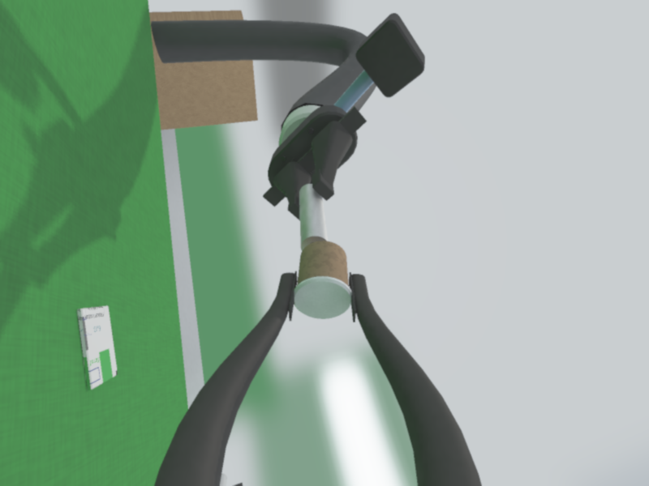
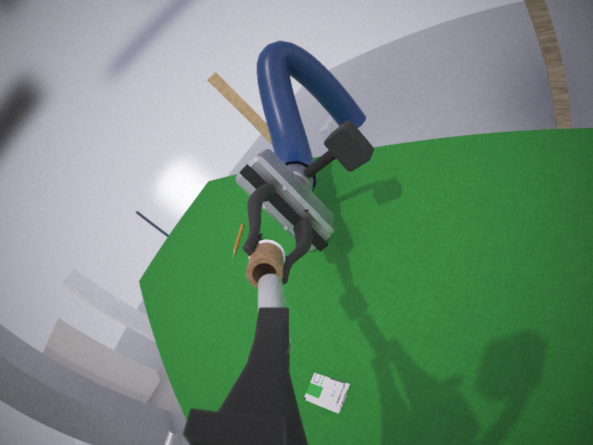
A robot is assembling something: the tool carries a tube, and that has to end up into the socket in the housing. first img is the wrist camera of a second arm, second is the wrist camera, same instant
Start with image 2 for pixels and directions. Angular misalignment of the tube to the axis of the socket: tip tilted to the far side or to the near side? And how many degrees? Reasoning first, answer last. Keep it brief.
If it were straight, the tube would be seen about 30° from end-on
It's seen about 32° from end-on
Its back end leans 32 - 30 = 2° to the far side, so its tip points to the near side
Final answer: 2 deg to the near side
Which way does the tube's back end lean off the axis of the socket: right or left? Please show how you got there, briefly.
Tip at (270, 284)
20 mm back along its center line: (271, 302)
If it were straight, that would be at (268, 301)
The difference has a component of 3.0 px right
At about 1.75 px/mm, that's 3.0 / 1.75 = 1.7 mm
Its back end leans asin(1.7 / 20) = 5° that way, so its tip points left
Final answer: Right
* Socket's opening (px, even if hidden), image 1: (323, 258)
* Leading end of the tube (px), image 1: (314, 246)
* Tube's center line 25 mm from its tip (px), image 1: (312, 220)
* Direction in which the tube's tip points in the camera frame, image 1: [0.07, 0.64, -0.76]
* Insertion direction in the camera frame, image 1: [-0.01, 0.62, -0.78]
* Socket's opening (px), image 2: (264, 274)
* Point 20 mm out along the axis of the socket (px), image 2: (262, 289)
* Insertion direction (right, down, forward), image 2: [-0.03, -0.29, 0.96]
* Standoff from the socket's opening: 8.4 mm
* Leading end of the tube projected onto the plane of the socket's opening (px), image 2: (270, 278)
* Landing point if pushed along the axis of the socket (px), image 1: (314, 256)
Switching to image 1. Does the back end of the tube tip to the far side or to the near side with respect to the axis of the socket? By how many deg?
2 deg to the near side
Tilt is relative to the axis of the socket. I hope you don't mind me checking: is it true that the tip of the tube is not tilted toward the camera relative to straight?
Yes
